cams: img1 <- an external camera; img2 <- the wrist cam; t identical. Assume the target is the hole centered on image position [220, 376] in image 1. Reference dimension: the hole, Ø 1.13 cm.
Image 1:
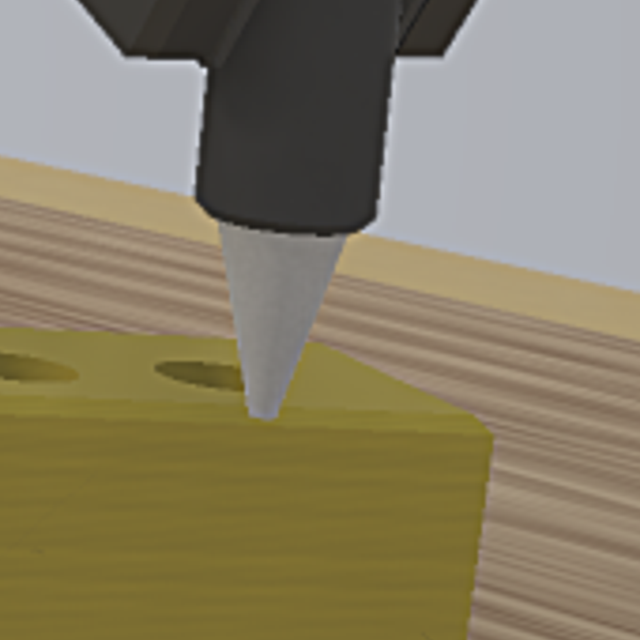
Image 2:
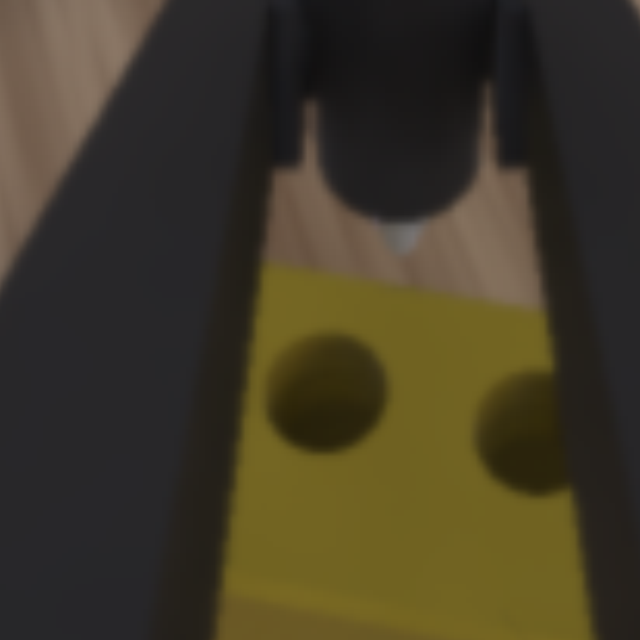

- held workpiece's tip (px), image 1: [262, 415]
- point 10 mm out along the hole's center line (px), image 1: [235, 260]
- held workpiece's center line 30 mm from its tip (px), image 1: [302, 46]
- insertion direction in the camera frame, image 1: [-0.10, 0.99, 0.12]
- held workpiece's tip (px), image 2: [399, 245]
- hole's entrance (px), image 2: [325, 391]
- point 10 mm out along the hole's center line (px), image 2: [316, 344]
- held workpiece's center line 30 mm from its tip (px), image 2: [398, 67]
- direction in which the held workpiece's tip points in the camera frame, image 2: [0.02, 0.64, 0.76]
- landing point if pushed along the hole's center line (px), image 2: [400, 246]
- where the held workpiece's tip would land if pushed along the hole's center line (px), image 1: [261, 418]
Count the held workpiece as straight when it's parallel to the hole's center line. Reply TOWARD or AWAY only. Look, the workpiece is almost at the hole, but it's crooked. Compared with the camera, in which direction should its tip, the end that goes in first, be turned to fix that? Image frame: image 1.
TOWARD
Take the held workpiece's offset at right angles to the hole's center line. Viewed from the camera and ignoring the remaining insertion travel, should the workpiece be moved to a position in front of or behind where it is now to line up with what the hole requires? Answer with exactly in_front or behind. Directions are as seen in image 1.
behind
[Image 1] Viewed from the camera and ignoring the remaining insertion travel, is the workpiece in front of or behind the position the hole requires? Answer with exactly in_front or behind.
in_front
